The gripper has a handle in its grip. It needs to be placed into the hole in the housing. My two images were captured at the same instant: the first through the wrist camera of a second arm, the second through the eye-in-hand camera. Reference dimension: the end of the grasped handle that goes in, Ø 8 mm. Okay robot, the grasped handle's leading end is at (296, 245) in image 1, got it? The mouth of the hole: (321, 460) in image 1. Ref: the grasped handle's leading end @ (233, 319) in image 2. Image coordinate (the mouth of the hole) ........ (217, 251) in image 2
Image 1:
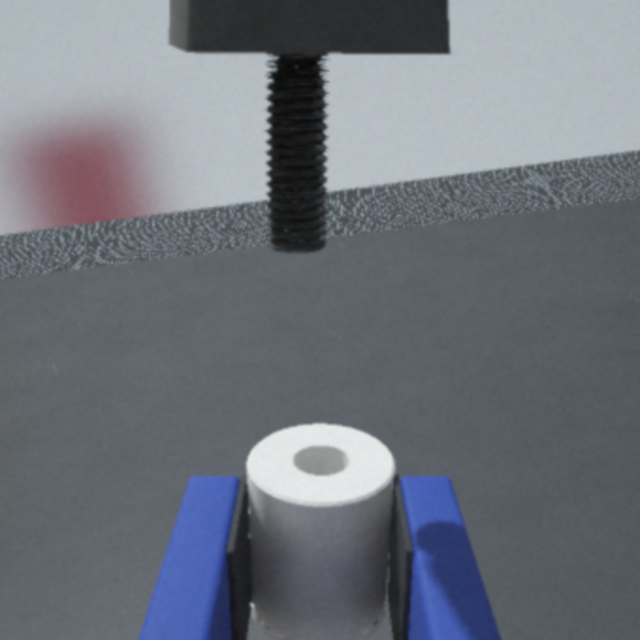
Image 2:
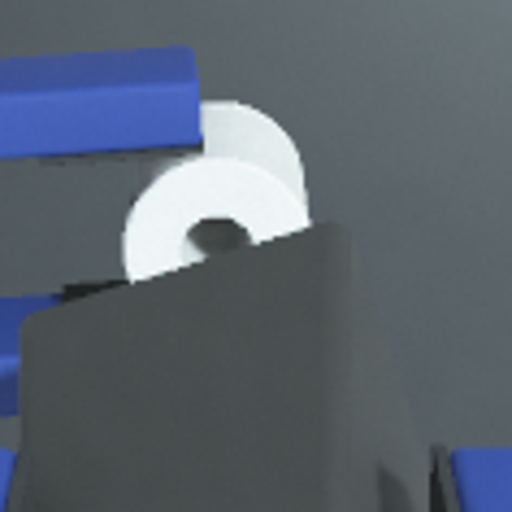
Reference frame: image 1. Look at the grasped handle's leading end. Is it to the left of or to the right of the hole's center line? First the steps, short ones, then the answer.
Tip at (296, 245), hole at (321, 460)
Gap along the axis ≈ 31.6 mm
Pushed straight in, it lands at (296, 452)
Its miss has a component of 24.8 px to the left
Scale that way ≈ 6.8 px/mm
Offset = 24.8 / 6.8 = 3.6 mm
So: Left
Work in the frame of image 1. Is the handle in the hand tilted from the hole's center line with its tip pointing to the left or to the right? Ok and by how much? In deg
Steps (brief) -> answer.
Tip at (296, 245)
20 mm back along its center line: (297, 82)
If it were straight, that would be at (297, 82)
The difference has a component of 0.0 px to the left
At about 8.38 px/mm, that's 0.0 / 8.38 = 0.0 mm
Its rear end leans asin(0.0 / 20) = 0° that way
So: 0°
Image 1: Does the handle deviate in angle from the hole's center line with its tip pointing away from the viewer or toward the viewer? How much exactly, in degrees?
0°
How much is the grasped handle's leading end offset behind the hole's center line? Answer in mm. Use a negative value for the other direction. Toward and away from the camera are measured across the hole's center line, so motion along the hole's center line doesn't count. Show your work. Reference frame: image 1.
Image 1: tip at (296, 245), hole at (321, 460)
Image 2: tip at (233, 319), hole at (217, 251)
Let g be the gap along the axis, d the offset away from image 1's camera, and s the offset to the right in image 1
s ≈ -3.7 mm
In image 1 it looks 27.7 mm out along the axis: 0.84 g + 0.54 d + 0.01 s = 27.7
In image 2 it looks 1.7 mm across the axis (right is positive): 0.99 d + 0.1 s = 1.7
Solving: g = 31.7 mm, d = 2.1 mm
So: 2.1
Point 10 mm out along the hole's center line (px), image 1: (322, 399)
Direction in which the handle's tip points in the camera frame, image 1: [-0.01, 0.91, 0.42]
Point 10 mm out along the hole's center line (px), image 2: (216, 281)
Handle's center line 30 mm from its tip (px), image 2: (232, 457)
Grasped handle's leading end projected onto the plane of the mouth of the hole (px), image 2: (233, 219)
